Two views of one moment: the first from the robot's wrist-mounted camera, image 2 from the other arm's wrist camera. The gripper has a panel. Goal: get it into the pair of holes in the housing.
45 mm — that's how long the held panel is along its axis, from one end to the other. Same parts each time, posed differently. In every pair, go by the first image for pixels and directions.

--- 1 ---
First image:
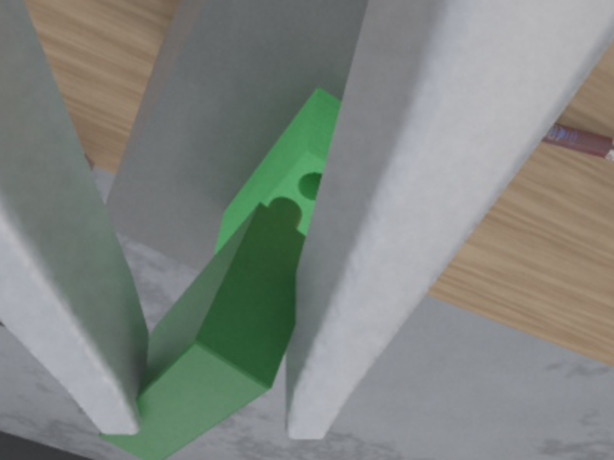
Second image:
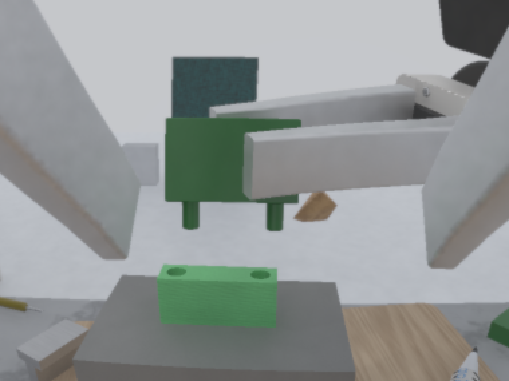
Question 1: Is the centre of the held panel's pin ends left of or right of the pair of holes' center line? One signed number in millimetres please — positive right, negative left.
-6.0

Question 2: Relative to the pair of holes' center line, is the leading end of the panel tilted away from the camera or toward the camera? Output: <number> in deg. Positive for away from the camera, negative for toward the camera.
3

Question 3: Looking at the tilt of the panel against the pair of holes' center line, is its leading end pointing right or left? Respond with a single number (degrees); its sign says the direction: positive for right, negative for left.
10

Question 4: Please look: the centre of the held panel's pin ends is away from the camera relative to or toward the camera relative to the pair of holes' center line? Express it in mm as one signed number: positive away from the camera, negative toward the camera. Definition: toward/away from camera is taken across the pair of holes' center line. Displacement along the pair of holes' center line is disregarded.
-7.9
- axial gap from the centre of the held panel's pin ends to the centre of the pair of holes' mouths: 15.9 mm

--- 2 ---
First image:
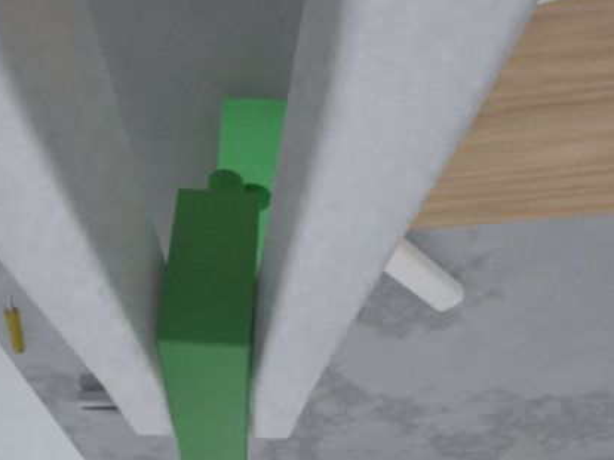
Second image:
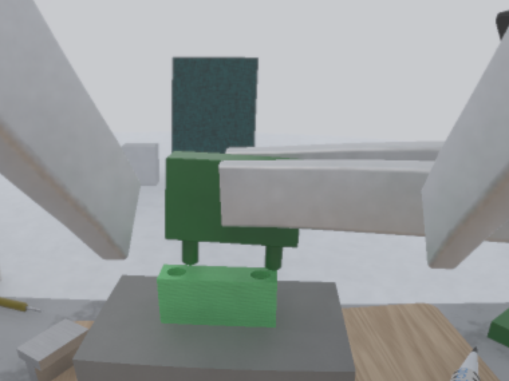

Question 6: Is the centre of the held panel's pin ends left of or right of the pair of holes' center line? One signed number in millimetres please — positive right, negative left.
-5.4

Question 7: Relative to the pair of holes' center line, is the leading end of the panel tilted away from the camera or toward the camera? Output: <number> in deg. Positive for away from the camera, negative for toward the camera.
2

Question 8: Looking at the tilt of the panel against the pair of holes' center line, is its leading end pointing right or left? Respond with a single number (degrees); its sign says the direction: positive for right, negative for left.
2

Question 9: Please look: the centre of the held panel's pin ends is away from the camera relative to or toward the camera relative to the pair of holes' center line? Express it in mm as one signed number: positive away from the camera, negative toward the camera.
-4.8
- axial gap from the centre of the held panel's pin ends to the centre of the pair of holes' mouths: 1.5 mm
